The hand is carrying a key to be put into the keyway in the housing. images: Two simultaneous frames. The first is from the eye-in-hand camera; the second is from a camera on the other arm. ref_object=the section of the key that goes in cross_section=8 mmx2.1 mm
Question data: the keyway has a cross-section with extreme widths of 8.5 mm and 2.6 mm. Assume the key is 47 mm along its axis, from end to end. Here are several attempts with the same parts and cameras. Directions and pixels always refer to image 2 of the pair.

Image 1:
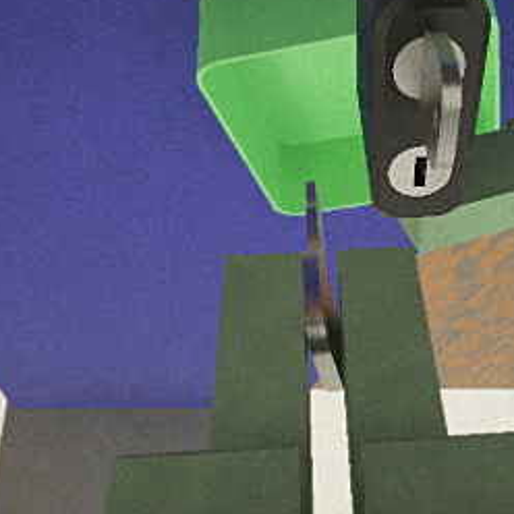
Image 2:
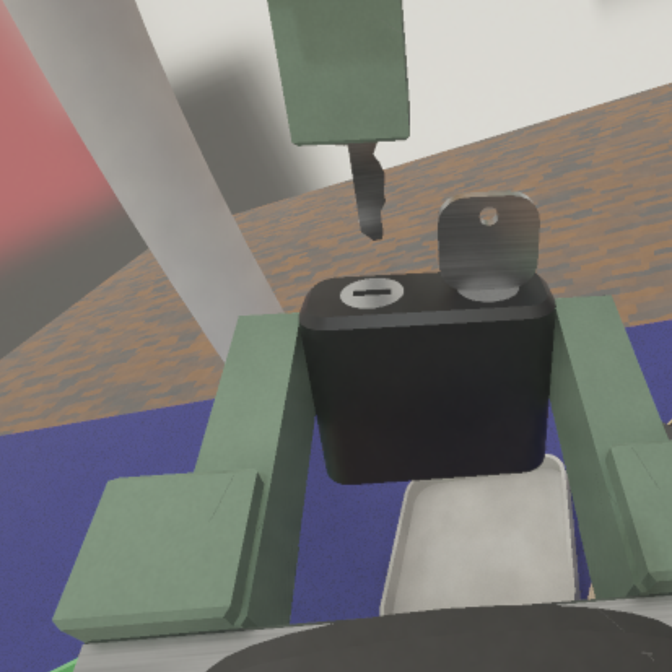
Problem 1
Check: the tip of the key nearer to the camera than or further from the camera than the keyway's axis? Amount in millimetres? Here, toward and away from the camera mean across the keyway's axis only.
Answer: 23.9 mm further

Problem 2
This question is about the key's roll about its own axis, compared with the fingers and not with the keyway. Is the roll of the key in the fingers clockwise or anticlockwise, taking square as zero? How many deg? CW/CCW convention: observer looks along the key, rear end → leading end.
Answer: 10 deg anticlockwise
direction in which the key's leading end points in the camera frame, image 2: [0.06, 0.87, 0.49]
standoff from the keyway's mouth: 2.9 mm

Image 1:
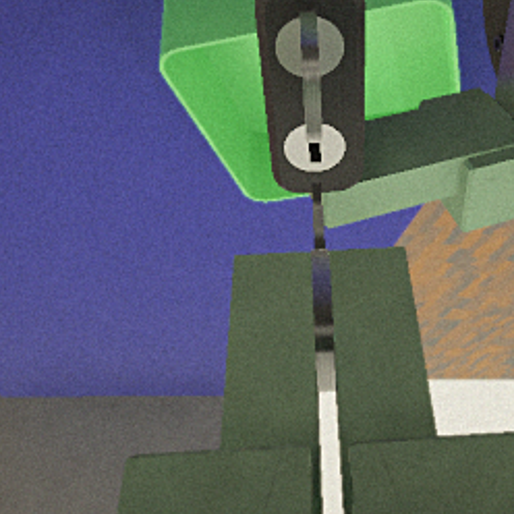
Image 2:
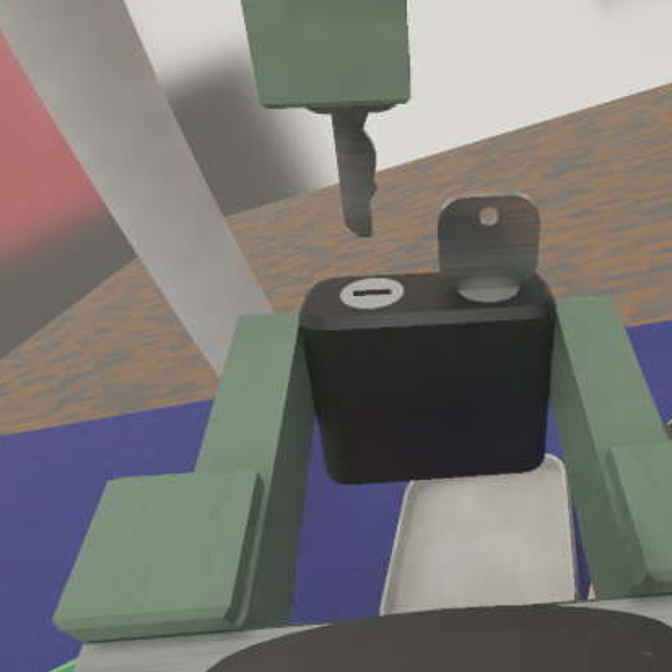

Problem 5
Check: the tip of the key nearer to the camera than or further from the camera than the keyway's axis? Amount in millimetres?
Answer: 0.0 mm

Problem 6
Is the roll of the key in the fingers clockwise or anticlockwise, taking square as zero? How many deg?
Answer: 0 deg
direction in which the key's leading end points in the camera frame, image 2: [0.02, 0.89, 0.46]
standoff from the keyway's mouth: 13.7 mm
